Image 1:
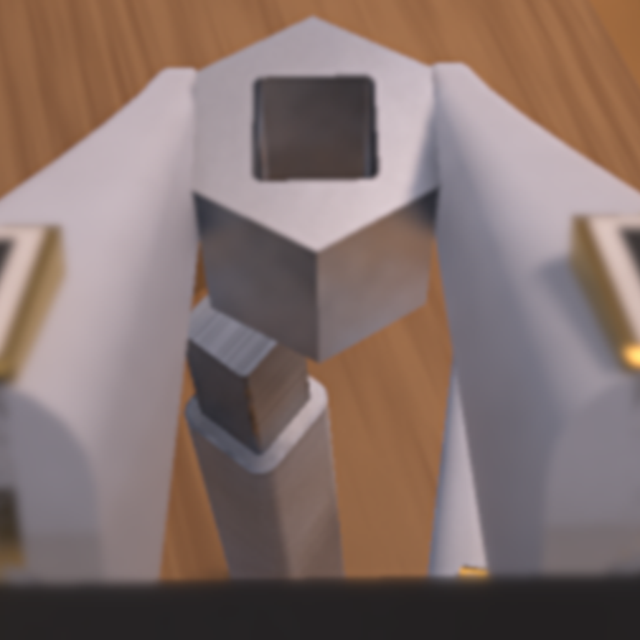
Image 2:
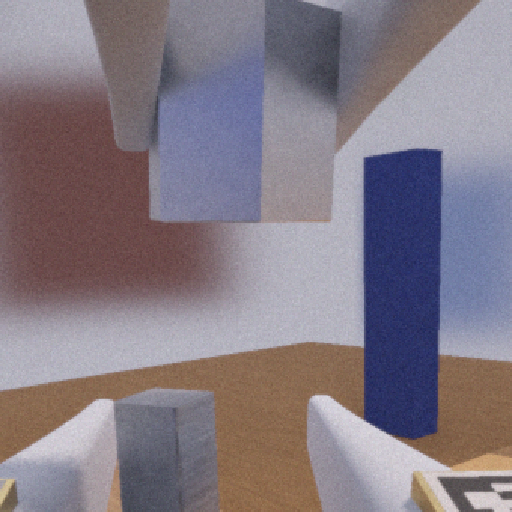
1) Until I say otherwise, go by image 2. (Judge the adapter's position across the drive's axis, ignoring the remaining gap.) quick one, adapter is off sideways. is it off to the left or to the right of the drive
to the right
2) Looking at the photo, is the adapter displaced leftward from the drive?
No
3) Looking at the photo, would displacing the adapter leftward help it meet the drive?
Yes
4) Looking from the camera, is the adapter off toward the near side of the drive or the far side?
Near side
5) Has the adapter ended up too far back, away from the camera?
No
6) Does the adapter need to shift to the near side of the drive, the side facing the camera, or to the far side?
far
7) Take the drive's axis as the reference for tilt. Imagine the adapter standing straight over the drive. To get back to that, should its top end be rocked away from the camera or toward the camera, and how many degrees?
Away from the camera, 3 degrees.
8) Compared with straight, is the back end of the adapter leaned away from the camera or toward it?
Toward the camera
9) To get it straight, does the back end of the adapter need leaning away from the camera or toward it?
Away from the camera
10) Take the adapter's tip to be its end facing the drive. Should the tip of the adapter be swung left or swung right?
It should be swung right.
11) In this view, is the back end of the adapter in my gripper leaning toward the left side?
No
